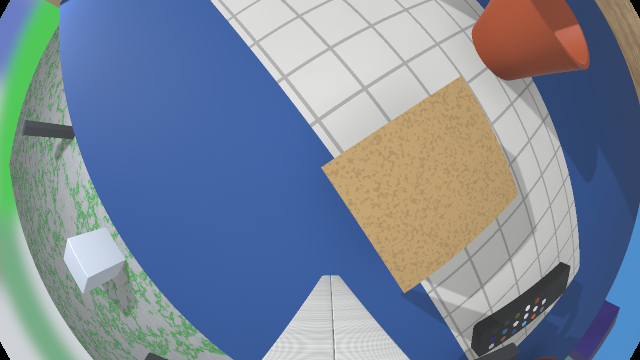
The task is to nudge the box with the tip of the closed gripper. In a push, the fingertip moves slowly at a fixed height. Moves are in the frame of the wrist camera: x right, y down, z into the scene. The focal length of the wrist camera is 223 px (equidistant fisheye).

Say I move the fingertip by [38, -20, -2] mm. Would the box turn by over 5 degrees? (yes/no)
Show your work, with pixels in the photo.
The push goes from [330, 278] to [401, 242].
In the photo, it goes mostly right.
The center of mass is at [425, 180]. Projected to the push's height, it's at [431, 181].
The push's line passes below the center of mass.
Pushing right, below the center of mass, turns it counterclockwise.
Answer: yes
